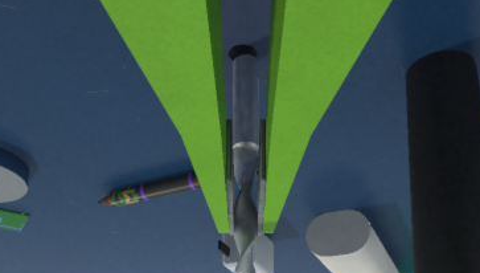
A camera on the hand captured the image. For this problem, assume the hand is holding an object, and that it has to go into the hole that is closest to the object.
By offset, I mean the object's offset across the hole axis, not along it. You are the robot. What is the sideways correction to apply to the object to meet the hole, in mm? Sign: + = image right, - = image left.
-1.1 mm
